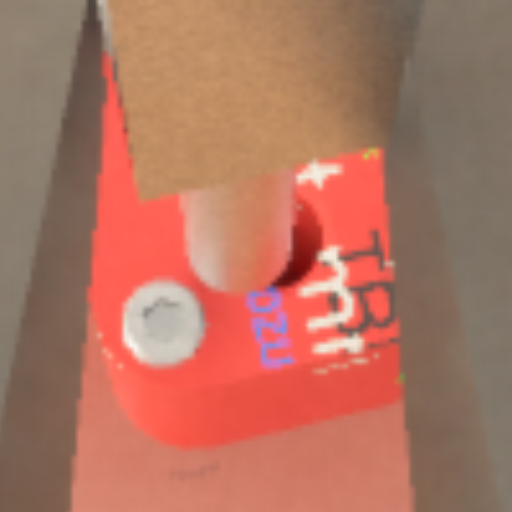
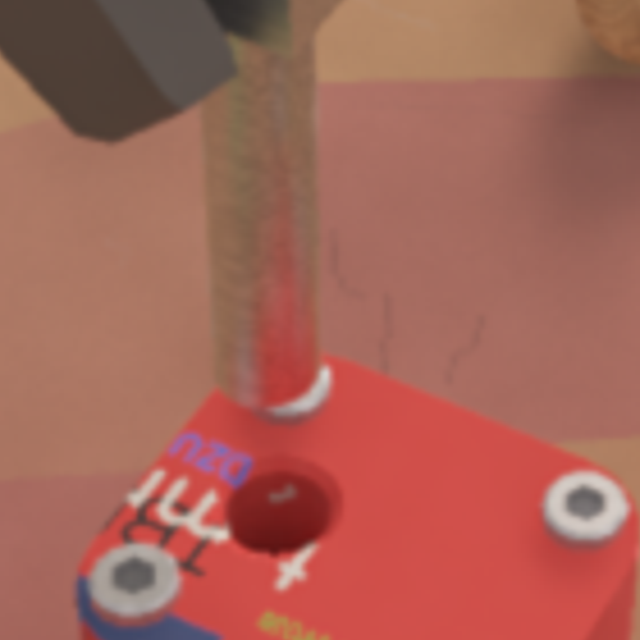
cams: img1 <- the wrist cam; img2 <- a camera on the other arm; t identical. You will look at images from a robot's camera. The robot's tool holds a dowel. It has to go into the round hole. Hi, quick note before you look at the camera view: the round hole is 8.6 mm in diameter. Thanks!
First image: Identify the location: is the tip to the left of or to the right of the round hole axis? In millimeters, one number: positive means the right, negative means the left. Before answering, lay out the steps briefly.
Tip at (238, 242), round hole at (272, 235)
Gap along the axis ≈ 11.2 mm
Pushed straight in, it lands at (239, 277)
Its miss has a component of 33.6 px to the left
Scale that way ≈ 12.0 px/mm
Offset = 33.6 / 12.0 = 2.8 mm
Final answer: -2.8
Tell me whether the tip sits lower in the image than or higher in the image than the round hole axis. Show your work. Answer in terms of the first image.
Tip at (238, 242), round hole at (272, 235)
Gap along the axis ≈ 11.2 mm
Pushed straight in, it lands at (239, 277)
Its miss has a component of 41.8 px toward the bottom of the picture
Scale that way ≈ 12.13 px/mm
Offset = 41.8 / 12.13 = 3.4 mm
Final answer: lower
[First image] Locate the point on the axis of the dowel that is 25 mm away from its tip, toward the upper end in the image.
(238, 149)
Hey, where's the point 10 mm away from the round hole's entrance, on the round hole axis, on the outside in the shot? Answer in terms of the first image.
(274, 202)
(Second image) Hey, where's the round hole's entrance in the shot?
(277, 506)
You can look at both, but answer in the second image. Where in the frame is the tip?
(267, 374)
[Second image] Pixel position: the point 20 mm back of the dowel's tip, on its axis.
(261, 200)
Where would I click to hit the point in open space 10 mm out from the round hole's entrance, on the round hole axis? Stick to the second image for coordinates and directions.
(275, 427)
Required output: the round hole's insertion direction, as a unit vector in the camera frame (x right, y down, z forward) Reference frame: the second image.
[-0.14, 0.71, 0.69]
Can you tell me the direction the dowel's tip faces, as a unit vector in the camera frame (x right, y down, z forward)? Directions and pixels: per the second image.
[-0.14, 0.71, 0.69]
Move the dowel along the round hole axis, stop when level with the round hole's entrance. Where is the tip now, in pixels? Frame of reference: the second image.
(270, 463)
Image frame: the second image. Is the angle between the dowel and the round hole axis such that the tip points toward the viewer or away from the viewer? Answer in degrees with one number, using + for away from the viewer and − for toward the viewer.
0
